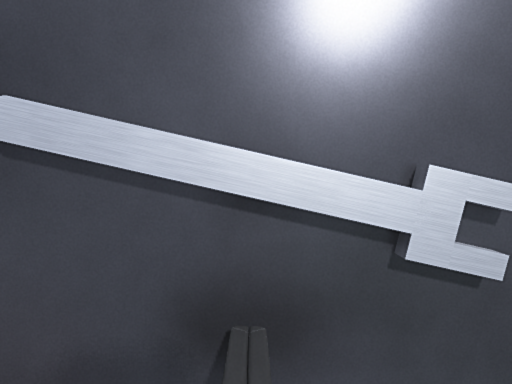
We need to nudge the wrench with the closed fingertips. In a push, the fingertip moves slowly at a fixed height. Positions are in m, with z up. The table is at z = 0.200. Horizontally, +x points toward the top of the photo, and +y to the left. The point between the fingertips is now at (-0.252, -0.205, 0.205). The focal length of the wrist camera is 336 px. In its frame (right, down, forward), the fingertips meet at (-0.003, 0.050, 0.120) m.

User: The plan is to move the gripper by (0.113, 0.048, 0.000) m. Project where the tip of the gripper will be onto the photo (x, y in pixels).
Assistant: (104, 5)

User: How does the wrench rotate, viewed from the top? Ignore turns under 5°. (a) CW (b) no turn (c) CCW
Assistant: a
